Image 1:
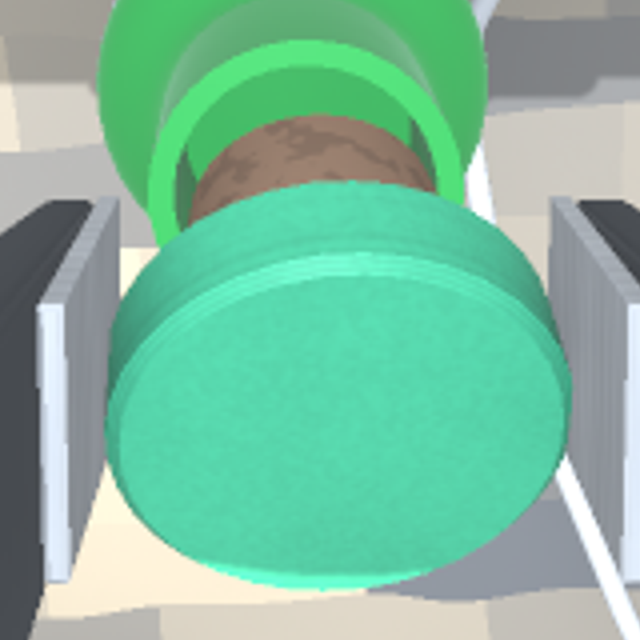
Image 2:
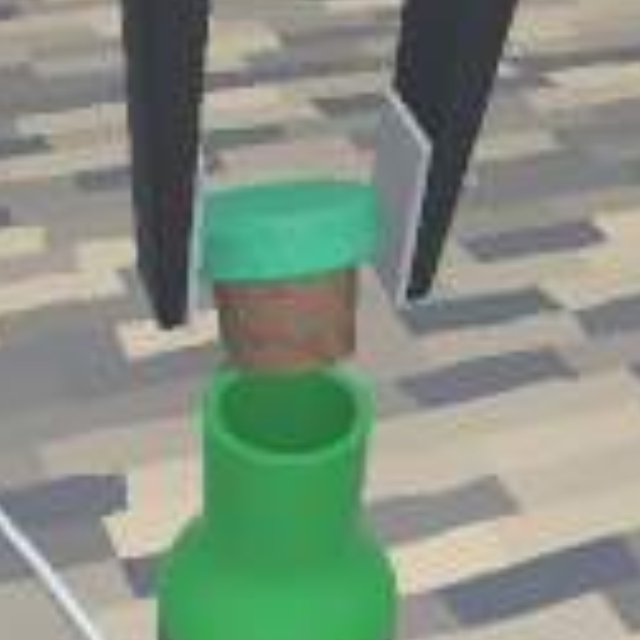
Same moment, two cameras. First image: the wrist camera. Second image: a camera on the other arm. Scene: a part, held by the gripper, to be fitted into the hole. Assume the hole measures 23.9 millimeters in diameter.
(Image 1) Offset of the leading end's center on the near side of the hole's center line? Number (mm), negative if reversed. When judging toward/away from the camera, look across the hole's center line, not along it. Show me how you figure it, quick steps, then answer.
Image 1: leading end at (313, 214), hole at (306, 195)
Image 2: leading end at (293, 355), hole at (287, 408)
Let g be the gap along the axis, d the offset away from image 1's camera, and s the offset to the right in image 1
s ≈ 0.4 mm
In image 1 it looks 1.7 mm out along the axis: 0.28 g + 0.96 d = 1.7
In image 2 it looks 8.5 mm out along the axis: 0.78 g + 0.56 d - 0.27 s = 8.5
Solving: g = 12.4 mm, d = -1.8 mm
=> +1.8
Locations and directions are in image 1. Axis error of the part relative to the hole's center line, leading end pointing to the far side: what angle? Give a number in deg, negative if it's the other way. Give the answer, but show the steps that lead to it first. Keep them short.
If it were straight, the part would be seen about 17° from end-on
It's seen about 39° from end-on
Its rear end leans 39 - 17 = 22° to the far side, so its leading end points to the near side
=> -22
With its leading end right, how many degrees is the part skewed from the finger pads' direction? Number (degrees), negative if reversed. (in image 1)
-4
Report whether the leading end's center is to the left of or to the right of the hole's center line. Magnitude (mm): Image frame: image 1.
Right, 0.4 mm
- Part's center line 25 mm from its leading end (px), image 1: (342, 438)
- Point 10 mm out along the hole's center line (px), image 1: (310, 228)
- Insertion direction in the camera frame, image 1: [-0.02, -0.21, 0.98]
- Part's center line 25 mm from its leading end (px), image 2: (276, 202)
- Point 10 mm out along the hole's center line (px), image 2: (289, 360)
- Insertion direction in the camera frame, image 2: [-0.04, 0.84, 0.55]
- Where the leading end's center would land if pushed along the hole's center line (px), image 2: (289, 415)
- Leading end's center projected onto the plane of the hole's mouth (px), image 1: (307, 173)
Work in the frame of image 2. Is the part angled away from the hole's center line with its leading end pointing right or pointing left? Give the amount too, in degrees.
Right, 9°
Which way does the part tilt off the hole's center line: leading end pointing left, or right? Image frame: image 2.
Right
